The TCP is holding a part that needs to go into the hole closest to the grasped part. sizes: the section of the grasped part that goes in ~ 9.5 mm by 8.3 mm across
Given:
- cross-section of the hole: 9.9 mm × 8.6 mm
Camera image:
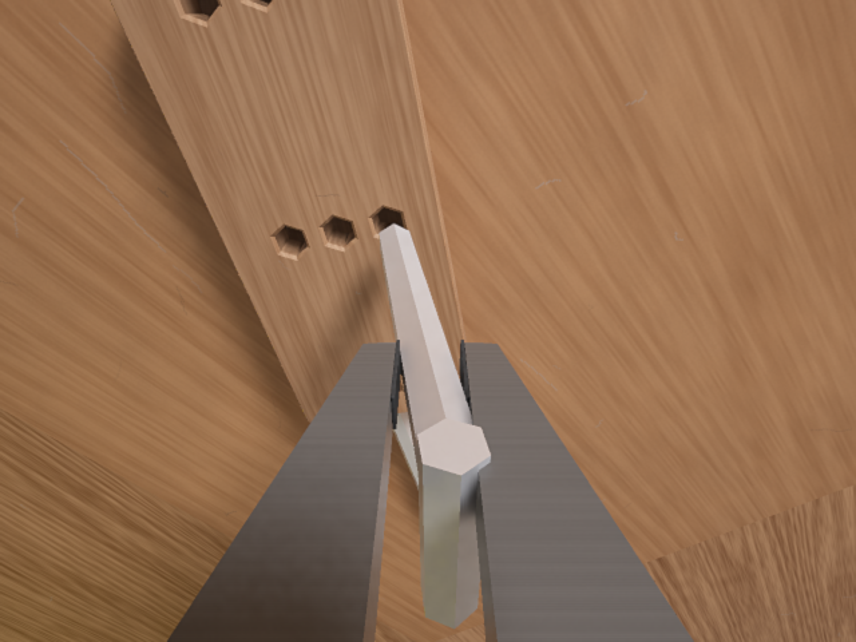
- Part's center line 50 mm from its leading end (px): (418, 336)
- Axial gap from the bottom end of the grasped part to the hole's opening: 9.2 mm
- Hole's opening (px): (387, 224)
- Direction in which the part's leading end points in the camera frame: [-0.16, -0.50, 0.85]
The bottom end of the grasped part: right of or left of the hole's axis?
Right
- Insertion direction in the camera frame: [0.00, -0.54, 0.84]
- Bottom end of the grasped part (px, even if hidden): (394, 239)
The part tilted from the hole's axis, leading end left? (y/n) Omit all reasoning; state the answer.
Yes
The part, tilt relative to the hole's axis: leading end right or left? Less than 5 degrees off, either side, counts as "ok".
Left
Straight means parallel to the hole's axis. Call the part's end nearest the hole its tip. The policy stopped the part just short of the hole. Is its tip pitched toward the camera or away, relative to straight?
Its tip is pitched away from the camera.
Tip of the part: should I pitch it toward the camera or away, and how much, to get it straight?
Toward, 4°
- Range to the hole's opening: 14.1 cm
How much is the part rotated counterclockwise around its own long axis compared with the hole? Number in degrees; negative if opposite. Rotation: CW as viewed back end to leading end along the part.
-11
